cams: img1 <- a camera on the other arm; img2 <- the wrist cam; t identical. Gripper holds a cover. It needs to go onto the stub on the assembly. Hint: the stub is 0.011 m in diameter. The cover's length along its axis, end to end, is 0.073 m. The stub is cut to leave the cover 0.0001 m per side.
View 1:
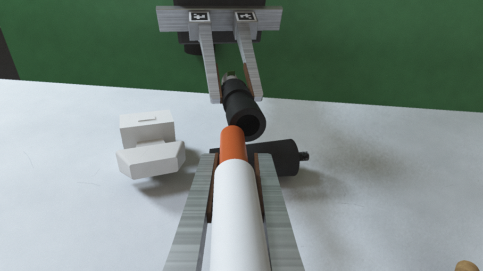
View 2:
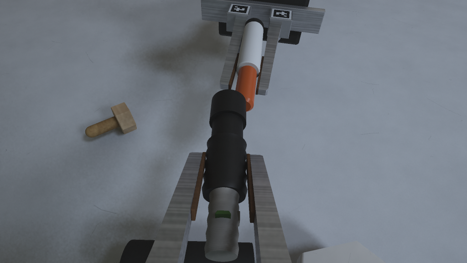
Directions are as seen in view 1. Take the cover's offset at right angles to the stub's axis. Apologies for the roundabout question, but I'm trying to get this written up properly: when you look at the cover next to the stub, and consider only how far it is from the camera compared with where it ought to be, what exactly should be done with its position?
Move it farther from the camera
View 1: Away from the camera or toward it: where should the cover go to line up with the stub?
Away from it
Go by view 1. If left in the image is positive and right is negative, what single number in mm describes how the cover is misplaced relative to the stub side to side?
-7.7 mm
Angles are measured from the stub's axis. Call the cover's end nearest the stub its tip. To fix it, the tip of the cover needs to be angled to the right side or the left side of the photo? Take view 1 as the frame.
It needs to be angled to the left side.
